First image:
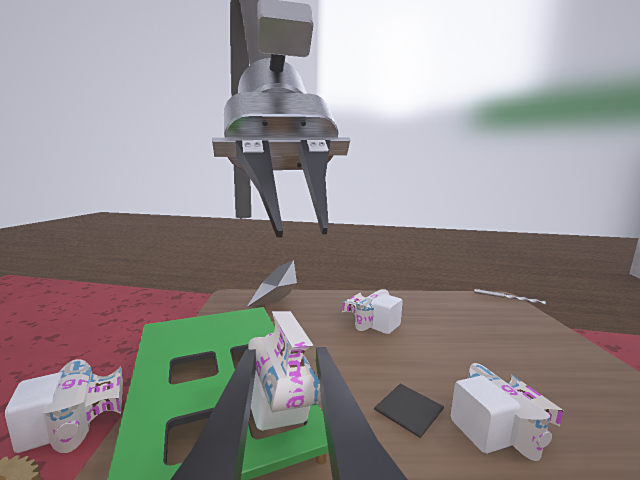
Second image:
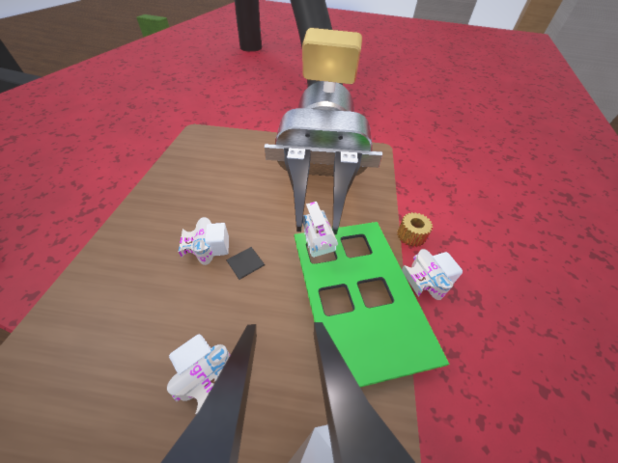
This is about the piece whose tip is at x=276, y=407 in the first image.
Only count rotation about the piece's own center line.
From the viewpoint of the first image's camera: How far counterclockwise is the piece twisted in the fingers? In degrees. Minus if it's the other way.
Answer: +19
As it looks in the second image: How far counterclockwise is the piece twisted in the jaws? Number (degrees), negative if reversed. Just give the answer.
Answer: +19
